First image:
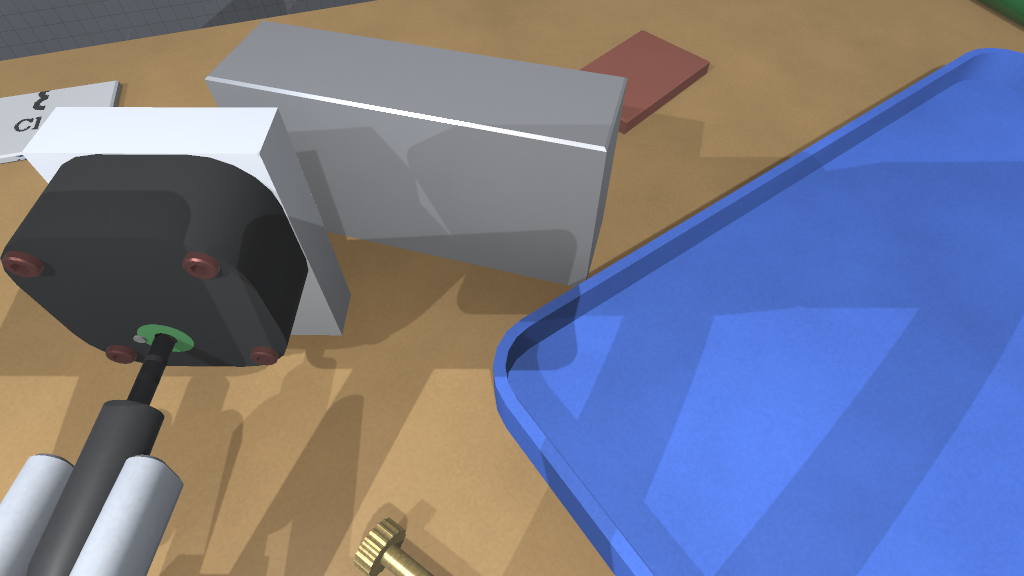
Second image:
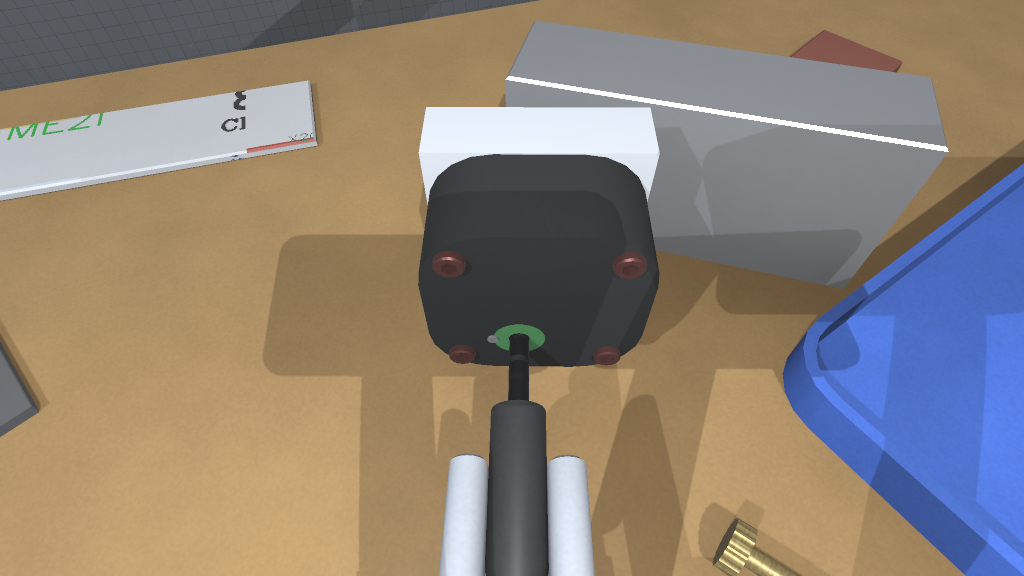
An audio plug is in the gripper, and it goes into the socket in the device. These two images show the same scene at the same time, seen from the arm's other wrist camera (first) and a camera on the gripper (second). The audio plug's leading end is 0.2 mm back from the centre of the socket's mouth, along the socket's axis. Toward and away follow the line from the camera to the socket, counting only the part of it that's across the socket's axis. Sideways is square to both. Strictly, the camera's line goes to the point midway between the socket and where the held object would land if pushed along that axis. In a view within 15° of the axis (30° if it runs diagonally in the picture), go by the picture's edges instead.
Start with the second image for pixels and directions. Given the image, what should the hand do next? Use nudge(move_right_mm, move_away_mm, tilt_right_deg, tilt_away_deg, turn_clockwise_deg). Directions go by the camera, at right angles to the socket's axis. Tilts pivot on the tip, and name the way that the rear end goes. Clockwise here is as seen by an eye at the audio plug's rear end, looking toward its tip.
nudge(0.0, 0.0, 0, 0, 0)
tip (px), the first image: (165, 339)
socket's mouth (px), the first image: (166, 338)
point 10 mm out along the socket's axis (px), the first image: (144, 389)
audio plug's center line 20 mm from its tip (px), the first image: (119, 446)
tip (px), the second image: (519, 339)
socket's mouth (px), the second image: (519, 338)
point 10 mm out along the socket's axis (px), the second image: (518, 389)
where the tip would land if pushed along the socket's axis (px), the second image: (519, 338)
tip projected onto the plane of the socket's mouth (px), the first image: (165, 338)
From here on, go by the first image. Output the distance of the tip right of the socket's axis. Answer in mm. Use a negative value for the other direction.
0.0
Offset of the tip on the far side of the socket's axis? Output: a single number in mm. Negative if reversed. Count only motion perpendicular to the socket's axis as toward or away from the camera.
0.0
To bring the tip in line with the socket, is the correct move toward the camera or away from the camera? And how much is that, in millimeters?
0.0 mm
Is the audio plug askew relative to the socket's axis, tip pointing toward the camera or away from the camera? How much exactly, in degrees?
0.0°
